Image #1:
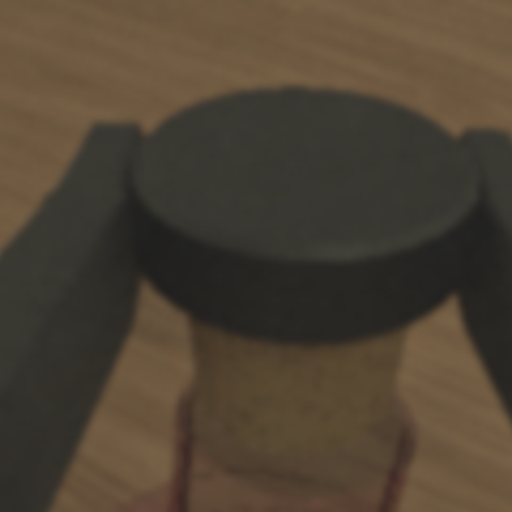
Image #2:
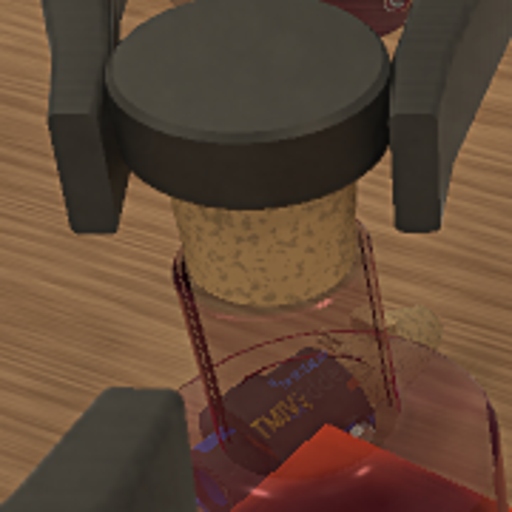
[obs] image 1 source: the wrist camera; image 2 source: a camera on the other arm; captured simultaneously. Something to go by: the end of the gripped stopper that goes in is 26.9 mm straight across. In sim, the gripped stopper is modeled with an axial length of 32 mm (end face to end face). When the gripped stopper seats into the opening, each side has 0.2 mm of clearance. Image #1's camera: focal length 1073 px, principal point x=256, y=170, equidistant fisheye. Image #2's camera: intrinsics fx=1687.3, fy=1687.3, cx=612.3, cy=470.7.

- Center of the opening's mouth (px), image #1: x=298, y=417
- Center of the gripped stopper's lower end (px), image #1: x=295, y=385
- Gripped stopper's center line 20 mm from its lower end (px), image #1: x=301, y=251
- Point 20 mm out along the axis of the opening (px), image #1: x=320, y=285
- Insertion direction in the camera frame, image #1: [-0.10, 0.87, 0.48]
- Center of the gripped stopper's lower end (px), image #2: x=271, y=254
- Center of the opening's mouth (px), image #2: x=271, y=255
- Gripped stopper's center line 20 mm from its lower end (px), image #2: x=258, y=138
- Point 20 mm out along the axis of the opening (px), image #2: x=246, y=142
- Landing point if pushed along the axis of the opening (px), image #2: x=274, y=267
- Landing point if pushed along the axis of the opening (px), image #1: x=292, y=401
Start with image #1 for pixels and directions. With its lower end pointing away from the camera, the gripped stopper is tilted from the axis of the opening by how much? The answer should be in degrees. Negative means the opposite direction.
1
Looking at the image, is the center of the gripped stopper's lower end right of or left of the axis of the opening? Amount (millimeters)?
1 mm left
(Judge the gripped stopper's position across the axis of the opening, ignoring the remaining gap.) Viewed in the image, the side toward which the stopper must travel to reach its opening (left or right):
Right
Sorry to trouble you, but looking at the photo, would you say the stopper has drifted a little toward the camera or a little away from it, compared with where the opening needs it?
away
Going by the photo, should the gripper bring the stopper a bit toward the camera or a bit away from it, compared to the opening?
A bit toward the camera, 3 mm.
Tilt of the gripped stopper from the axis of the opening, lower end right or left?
Right
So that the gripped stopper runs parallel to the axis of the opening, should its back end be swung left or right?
Right
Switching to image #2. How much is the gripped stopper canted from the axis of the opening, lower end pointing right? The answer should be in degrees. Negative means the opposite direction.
-5
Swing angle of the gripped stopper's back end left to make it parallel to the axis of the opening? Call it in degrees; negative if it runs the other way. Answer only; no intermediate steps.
5
